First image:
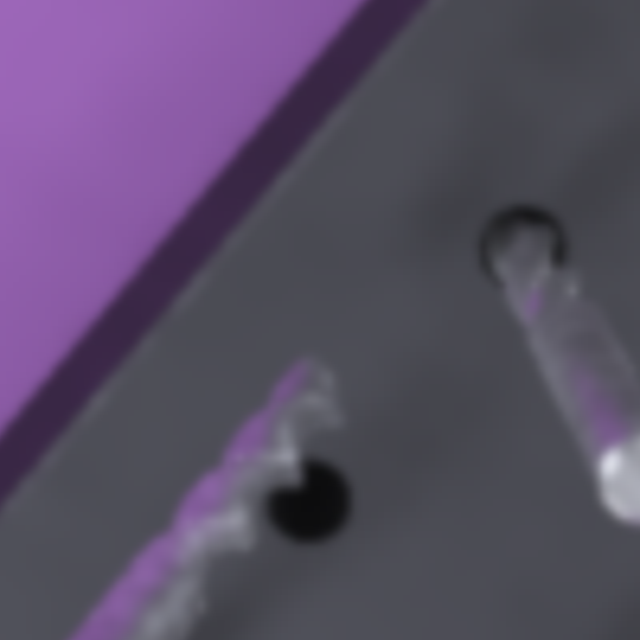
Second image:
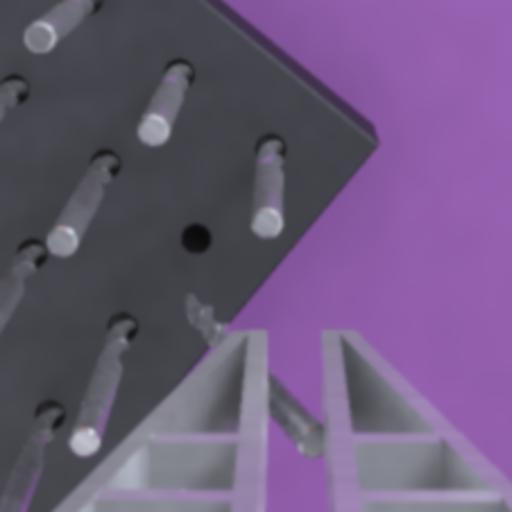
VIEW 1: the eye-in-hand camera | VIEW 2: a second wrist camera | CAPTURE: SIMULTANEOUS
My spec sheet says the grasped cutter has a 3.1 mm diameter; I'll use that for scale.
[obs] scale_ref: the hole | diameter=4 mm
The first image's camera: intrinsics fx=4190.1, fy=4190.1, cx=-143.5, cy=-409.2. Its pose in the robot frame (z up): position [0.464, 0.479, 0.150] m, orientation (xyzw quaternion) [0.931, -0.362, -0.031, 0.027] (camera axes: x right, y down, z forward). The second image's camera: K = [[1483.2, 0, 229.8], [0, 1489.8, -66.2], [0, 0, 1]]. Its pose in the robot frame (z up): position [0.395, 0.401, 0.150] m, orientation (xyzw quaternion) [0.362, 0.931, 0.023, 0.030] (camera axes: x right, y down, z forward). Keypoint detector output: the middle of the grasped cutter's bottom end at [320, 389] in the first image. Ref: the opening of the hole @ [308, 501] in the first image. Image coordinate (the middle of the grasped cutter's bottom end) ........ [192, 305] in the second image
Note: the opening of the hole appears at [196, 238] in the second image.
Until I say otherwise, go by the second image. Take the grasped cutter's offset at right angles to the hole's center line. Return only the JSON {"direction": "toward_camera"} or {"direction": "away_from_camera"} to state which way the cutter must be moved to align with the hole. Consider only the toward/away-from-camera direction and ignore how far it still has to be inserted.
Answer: {"direction": "toward_camera"}
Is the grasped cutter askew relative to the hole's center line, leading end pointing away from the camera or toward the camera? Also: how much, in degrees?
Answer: 6° away
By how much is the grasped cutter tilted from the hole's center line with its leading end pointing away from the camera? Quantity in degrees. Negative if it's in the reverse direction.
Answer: 6
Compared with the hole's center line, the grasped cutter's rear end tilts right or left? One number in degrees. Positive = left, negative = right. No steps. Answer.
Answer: -16
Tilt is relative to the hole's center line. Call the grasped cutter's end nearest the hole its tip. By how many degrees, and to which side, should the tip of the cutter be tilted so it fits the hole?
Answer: 16° to the right
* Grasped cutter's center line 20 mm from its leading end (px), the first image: [204, 540]
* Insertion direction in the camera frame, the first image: [0.04, -0.07, 1.00]
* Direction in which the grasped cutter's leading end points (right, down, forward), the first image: [0.33, -0.11, 0.94]
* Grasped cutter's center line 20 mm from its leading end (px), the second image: [234, 352]
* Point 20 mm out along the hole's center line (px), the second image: [185, 286]
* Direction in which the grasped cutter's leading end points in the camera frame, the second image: [-0.25, -0.02, 0.97]
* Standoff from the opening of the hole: 6.0 mm
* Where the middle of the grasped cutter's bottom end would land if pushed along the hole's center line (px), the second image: [195, 290]
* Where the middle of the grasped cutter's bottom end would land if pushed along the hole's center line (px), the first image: [311, 354]
